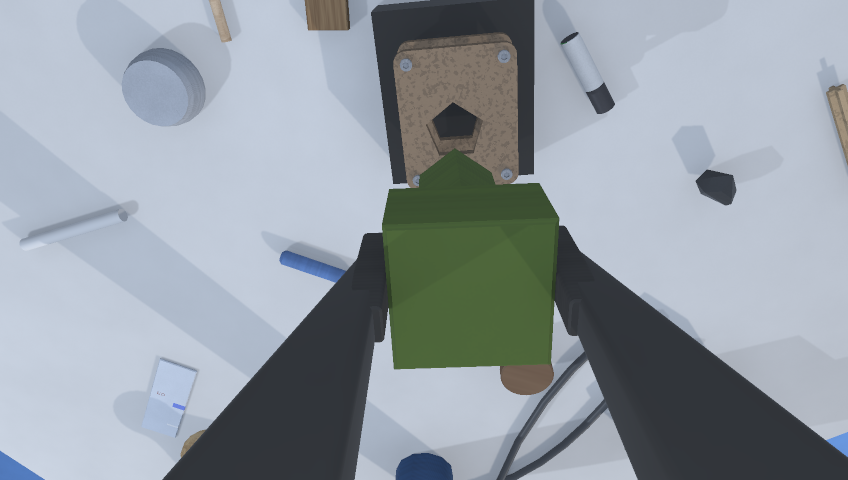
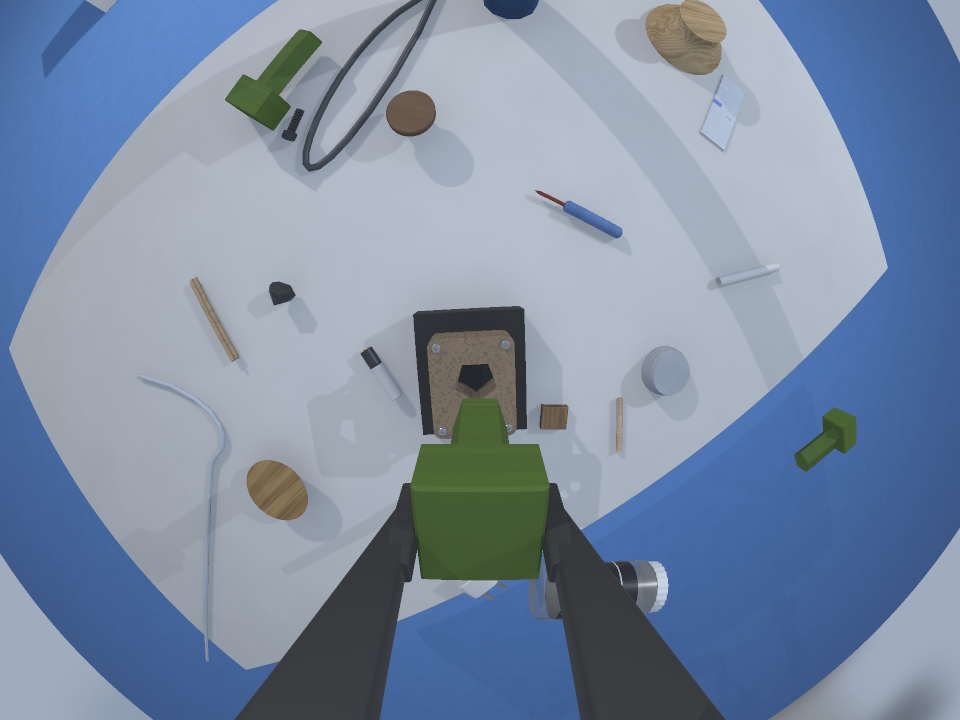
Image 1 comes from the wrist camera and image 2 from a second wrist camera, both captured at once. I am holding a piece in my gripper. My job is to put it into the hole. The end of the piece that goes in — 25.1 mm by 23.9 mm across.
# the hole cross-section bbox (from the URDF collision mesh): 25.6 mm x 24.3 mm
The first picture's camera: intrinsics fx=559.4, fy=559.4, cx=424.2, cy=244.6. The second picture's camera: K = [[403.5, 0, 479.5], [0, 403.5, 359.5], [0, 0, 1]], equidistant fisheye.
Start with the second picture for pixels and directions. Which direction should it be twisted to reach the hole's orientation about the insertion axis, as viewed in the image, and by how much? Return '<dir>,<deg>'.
counterclockwise,2.6
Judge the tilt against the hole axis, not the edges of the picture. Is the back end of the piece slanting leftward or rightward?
It slants leftward.
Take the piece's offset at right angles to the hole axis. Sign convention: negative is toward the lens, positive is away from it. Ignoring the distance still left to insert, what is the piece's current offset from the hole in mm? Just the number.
1.2
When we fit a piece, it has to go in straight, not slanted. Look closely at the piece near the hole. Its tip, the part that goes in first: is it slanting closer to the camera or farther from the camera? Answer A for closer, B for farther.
A
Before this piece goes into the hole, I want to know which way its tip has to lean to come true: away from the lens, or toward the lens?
Away from the lens
